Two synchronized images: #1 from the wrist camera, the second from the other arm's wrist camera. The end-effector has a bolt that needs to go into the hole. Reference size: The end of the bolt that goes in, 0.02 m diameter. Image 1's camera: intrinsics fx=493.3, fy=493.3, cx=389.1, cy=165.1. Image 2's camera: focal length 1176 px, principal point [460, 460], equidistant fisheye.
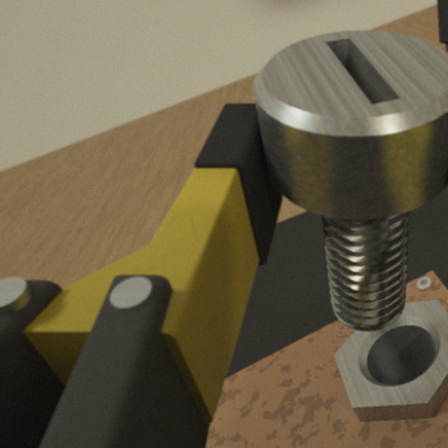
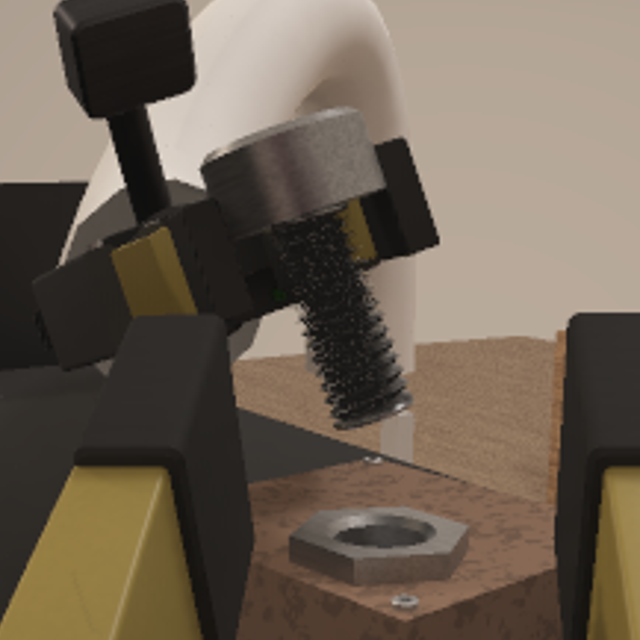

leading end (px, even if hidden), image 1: [368, 300]
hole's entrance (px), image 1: [398, 348]
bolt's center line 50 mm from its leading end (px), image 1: [362, 145]
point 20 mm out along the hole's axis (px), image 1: [377, 299]
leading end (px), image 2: [374, 416]
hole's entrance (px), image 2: [380, 530]
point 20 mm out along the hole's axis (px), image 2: [382, 444]
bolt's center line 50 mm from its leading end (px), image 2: [302, 205]
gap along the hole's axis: 25.2 mm
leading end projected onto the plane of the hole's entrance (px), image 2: [372, 523]
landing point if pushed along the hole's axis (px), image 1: [397, 364]
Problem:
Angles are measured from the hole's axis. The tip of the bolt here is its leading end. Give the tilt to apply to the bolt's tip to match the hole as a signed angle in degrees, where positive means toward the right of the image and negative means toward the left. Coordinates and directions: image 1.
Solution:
+14°
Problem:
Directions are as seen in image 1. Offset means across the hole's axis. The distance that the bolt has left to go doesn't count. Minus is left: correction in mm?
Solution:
2.1 mm
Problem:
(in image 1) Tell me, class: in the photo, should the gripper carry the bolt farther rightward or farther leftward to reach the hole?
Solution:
It should carry it farther rightward.
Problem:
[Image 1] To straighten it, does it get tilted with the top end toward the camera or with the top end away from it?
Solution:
Top away
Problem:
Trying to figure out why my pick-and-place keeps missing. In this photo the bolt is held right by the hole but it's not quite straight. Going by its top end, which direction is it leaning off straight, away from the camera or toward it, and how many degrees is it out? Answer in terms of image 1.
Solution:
Toward the camera, 15°
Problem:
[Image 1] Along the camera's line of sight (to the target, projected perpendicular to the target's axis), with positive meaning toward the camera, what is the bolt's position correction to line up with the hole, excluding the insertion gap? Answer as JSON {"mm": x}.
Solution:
{"mm": -5.3}
